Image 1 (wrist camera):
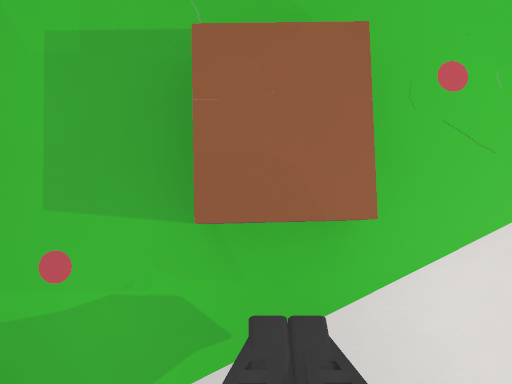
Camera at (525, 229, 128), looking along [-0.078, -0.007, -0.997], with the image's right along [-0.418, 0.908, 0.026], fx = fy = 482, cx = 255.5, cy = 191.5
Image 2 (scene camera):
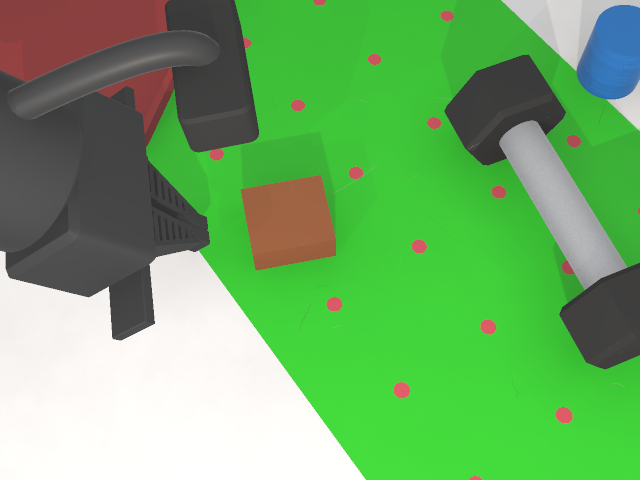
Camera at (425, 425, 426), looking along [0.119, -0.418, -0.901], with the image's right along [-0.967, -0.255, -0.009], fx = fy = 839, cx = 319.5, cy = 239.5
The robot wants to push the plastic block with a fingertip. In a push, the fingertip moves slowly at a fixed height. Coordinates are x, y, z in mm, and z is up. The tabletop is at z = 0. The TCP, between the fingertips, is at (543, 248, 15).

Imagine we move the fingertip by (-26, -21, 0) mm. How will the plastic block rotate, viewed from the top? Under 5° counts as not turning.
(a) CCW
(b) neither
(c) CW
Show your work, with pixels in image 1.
The push goes from (286, 333) to (250, 190).
In image 1, it goes mostly up.
The center of mass is at (280, 129).
The push's line passes left of the center of mass.
Pushing up, left of the center of mass, turns it clockwise.
Answer: c
